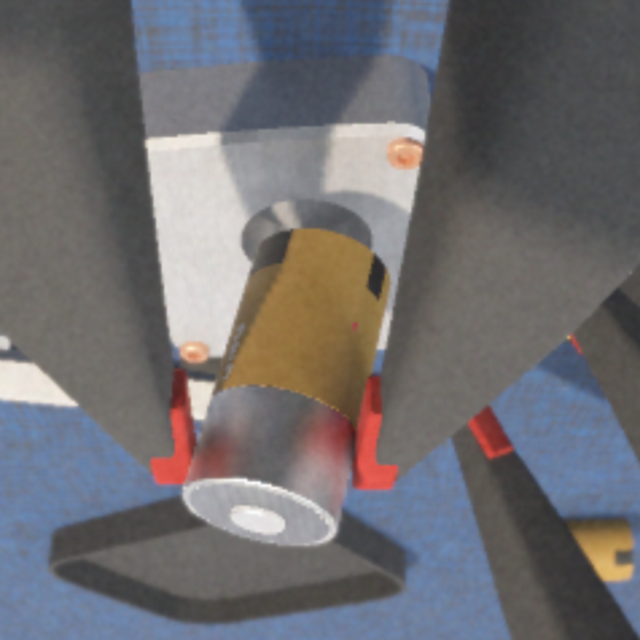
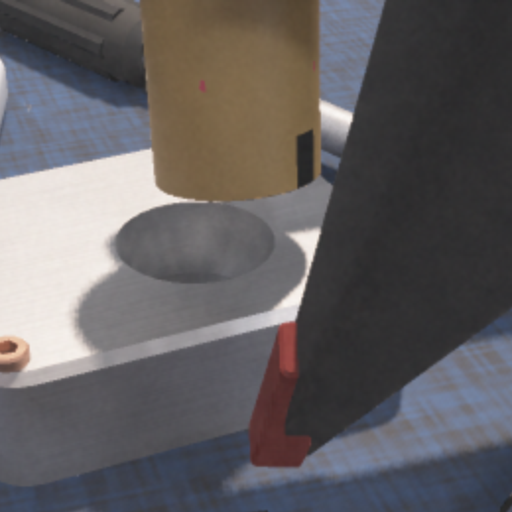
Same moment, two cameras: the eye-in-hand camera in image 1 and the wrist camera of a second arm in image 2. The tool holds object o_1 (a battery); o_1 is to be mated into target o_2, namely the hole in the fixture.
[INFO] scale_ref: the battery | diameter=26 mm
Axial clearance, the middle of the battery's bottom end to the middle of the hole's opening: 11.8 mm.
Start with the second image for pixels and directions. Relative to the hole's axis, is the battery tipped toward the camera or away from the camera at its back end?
Away

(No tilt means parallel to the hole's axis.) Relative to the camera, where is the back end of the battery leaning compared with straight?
Away from the camera

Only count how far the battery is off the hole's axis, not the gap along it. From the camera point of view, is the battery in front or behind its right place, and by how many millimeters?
In front, 1 mm

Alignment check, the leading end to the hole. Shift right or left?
Left

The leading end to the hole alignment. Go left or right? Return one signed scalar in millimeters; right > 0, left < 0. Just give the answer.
-7

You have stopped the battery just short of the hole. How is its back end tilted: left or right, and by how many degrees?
Left, 4°

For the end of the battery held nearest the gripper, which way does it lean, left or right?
left
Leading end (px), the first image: [322, 271]
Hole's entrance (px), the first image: [306, 242]
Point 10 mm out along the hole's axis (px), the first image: [306, 282]
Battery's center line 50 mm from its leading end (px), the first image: [258, 516]
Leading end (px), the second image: [237, 177]
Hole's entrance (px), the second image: [194, 240]
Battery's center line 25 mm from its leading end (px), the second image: [229, 8]
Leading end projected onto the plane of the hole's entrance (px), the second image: [235, 243]
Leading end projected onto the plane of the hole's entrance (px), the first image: [322, 223]
